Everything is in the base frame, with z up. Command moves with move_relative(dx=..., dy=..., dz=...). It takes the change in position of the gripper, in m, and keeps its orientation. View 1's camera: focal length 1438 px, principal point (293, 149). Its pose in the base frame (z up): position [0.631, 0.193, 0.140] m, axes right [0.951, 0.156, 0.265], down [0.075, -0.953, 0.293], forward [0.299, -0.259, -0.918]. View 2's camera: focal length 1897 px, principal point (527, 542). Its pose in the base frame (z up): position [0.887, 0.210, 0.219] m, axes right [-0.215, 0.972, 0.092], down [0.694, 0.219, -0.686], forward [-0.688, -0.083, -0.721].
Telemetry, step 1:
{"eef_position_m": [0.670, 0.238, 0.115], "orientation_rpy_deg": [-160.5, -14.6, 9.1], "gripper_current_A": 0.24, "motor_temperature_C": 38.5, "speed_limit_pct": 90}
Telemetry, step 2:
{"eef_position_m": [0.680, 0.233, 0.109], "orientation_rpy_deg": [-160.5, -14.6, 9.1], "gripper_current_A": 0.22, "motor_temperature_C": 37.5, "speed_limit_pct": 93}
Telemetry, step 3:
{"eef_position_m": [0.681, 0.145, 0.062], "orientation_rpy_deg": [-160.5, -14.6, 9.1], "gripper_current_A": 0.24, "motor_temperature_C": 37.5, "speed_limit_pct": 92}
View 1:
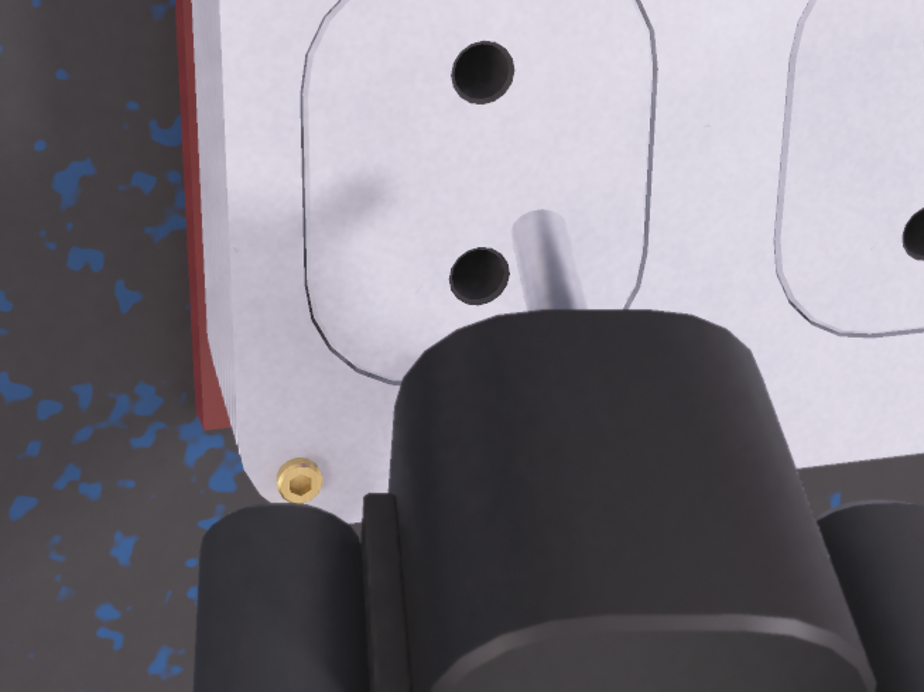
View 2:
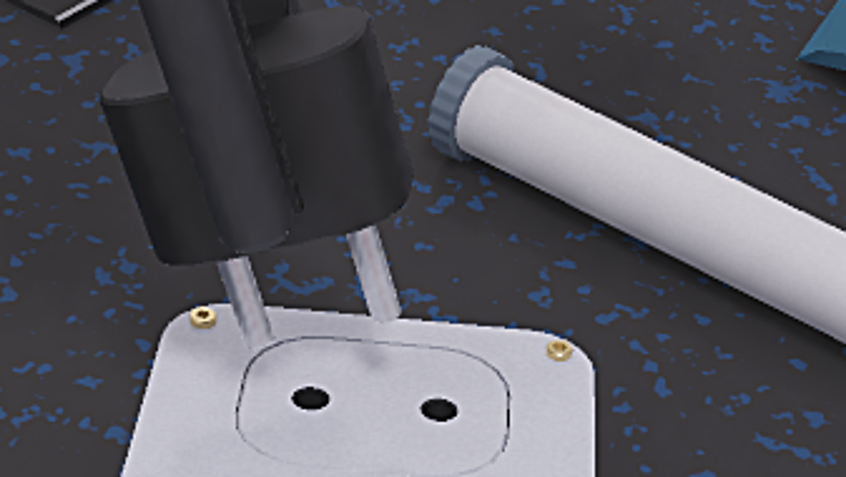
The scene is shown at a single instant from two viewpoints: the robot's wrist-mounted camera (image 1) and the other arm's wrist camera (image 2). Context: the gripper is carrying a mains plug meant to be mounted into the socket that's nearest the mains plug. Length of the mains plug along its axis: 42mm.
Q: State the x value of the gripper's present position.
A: 0.681
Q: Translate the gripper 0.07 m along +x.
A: move_relative(dx=0.070, dy=0.000, dz=0.000)
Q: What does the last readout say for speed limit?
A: 92%
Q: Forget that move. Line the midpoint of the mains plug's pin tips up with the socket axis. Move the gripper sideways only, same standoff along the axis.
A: move_relative(dx=-0.001, dy=0.008, dz=0.000)
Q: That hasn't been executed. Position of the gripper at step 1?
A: [0.670, 0.238, 0.115]
